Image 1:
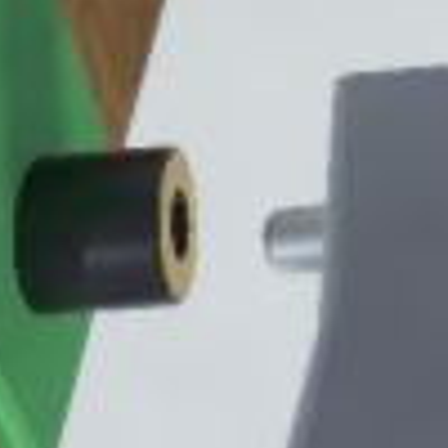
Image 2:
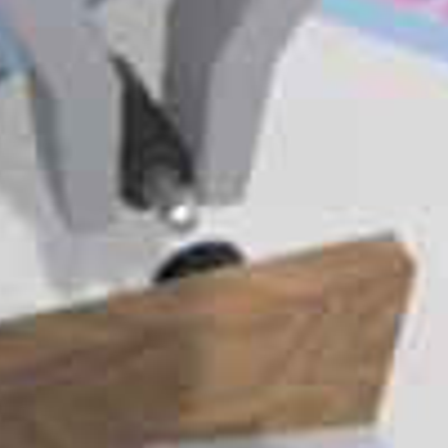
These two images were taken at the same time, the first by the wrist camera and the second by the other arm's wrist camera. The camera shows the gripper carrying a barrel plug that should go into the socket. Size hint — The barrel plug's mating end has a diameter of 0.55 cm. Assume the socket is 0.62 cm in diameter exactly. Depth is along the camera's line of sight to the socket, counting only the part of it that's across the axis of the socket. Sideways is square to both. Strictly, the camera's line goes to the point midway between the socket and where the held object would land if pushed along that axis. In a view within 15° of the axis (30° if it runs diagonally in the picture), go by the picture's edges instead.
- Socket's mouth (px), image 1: (179, 223)
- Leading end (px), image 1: (268, 242)
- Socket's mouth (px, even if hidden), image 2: (197, 276)
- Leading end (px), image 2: (185, 226)
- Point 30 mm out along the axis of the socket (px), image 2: (127, 143)
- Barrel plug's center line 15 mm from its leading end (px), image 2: (146, 161)
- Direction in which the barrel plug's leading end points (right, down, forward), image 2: [0.38, 0.69, -0.62]
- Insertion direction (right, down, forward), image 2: [0.34, 0.69, -0.63]
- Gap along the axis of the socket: 7.8 mm
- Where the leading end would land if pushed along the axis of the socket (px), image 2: (205, 264)
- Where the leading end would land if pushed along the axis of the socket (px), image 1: (178, 249)
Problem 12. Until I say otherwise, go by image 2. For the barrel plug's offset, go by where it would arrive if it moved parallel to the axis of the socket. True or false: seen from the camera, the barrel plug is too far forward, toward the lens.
True
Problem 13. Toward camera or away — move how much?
1.4 mm away from the camera.
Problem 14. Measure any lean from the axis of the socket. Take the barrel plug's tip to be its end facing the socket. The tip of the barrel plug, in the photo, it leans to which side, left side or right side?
right
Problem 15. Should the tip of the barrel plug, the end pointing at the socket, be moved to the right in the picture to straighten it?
No
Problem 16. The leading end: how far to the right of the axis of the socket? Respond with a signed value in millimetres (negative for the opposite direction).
1.7
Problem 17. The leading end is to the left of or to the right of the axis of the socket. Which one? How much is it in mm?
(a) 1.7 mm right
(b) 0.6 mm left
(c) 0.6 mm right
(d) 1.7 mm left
a
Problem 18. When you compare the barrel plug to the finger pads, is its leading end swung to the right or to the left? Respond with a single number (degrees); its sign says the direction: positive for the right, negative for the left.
2
